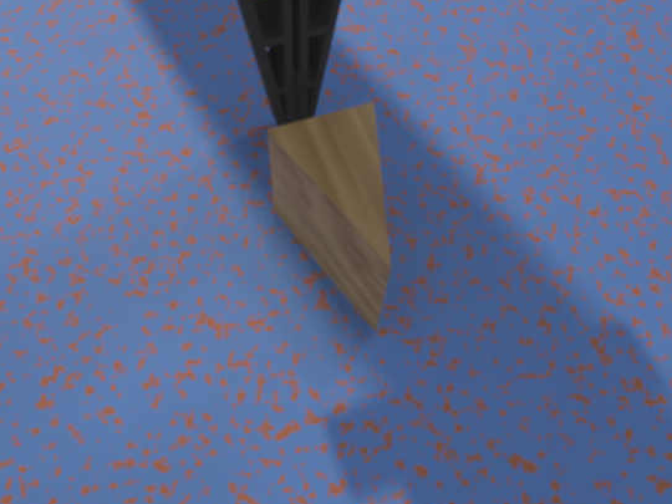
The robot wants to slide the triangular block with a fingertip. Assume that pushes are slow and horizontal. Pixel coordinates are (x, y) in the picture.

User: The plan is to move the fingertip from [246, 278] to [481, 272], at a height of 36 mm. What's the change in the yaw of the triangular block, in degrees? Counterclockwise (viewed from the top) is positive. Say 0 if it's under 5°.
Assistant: 31
